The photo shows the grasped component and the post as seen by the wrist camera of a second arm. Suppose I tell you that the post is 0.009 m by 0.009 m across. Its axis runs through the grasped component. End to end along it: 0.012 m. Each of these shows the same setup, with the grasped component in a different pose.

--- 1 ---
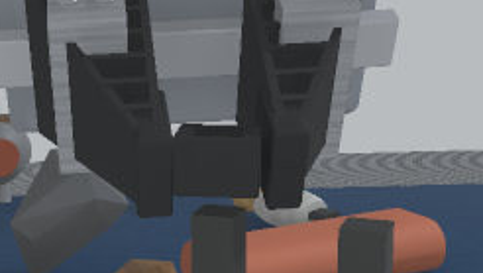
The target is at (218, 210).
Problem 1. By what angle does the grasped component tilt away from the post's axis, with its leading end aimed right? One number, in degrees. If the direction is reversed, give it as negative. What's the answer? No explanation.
-1
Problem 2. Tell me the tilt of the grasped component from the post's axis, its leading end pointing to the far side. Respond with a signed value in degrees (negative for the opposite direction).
0
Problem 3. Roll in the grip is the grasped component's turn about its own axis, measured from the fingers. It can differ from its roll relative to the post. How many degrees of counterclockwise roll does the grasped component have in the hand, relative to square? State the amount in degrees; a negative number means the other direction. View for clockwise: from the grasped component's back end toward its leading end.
-13
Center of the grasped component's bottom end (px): (217, 187)
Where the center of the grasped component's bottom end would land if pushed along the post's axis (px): (217, 211)

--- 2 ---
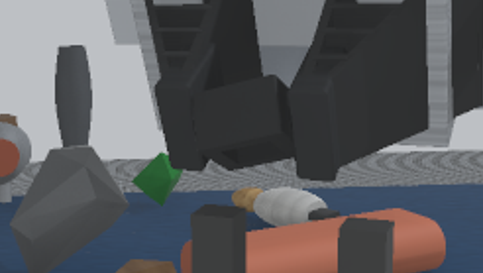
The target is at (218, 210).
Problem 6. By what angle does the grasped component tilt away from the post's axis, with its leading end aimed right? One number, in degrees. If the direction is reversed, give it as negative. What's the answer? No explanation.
+6
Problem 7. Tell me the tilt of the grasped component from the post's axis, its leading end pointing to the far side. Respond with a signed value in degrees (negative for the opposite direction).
-29
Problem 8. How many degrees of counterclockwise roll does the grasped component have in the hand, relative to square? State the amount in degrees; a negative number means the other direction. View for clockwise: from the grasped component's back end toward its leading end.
-3
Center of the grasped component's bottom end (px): (253, 153)
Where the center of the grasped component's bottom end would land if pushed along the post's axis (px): (253, 223)

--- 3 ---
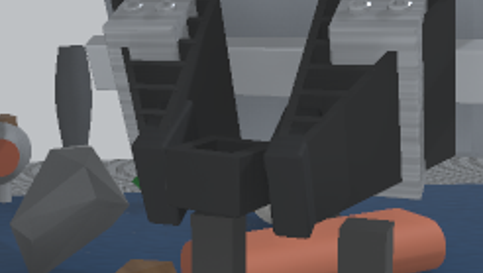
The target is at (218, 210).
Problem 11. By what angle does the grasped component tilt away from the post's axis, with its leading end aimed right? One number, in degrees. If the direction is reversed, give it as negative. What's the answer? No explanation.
0
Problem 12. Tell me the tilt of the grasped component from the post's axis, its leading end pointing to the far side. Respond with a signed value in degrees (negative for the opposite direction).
0
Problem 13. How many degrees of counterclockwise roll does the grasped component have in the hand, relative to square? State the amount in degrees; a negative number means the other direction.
-13
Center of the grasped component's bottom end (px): (224, 202)
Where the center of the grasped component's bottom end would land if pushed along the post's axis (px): (224, 217)

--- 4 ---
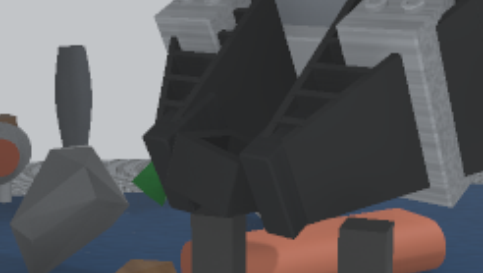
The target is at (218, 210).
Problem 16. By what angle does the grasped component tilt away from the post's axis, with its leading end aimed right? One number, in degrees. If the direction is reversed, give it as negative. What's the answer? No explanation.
-14
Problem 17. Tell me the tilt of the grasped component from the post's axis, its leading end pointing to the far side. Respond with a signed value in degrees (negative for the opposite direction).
+5
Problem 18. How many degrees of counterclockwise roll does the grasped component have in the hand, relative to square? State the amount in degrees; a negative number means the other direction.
+1
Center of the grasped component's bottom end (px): (220, 197)
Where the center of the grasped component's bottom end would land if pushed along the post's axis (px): (220, 210)

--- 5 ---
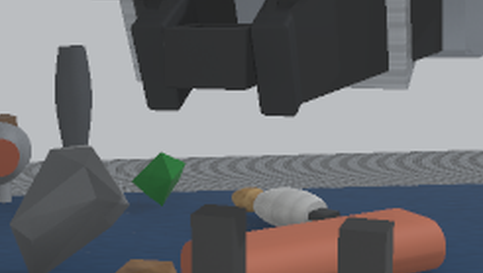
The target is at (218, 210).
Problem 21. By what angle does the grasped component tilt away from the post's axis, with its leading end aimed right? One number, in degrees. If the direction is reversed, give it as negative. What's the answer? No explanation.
0
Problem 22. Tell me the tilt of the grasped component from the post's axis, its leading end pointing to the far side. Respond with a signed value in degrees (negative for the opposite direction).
0
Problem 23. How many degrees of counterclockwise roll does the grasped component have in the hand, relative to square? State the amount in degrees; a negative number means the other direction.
0
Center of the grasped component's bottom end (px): (218, 83)
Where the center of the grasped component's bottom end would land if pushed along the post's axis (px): (218, 210)

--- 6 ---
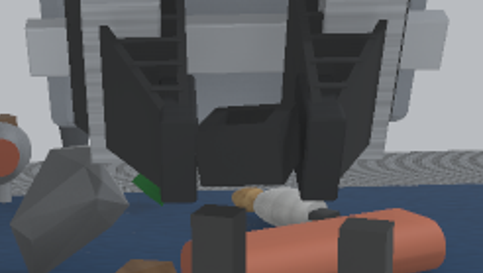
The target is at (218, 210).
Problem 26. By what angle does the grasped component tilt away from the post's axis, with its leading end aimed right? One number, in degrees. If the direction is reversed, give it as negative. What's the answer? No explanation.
+8
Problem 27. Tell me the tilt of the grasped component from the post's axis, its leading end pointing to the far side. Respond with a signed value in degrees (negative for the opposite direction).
+6
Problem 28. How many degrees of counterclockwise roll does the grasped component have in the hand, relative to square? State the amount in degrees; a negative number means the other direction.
-21
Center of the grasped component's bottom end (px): (252, 171)
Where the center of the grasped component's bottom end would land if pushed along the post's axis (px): (252, 214)

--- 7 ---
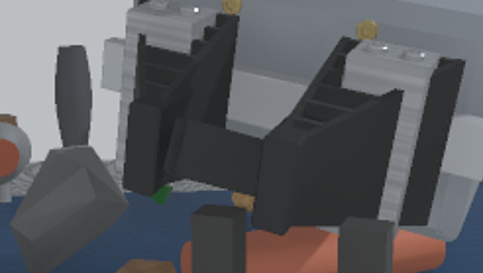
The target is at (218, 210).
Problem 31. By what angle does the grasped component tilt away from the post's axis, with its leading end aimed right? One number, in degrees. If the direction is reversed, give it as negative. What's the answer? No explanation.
-15
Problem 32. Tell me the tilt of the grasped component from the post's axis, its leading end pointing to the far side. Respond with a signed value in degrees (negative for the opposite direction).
-12
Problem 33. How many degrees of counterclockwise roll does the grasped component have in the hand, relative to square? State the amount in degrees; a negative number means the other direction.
+29
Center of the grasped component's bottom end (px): (206, 183)
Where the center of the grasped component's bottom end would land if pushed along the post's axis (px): (206, 209)

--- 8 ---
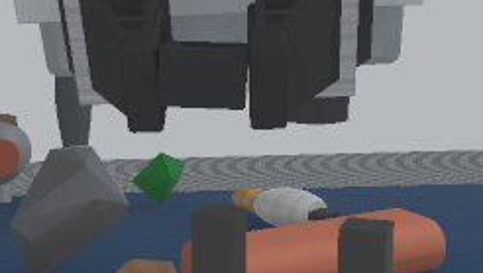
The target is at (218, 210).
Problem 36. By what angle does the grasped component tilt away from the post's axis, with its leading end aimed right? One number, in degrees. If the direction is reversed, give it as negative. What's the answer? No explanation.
-2
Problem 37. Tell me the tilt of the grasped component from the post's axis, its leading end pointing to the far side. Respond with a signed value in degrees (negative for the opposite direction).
+1
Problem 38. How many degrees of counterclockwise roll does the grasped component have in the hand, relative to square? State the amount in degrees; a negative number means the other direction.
0
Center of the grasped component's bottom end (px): (203, 101)
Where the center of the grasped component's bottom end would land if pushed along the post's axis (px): (204, 208)
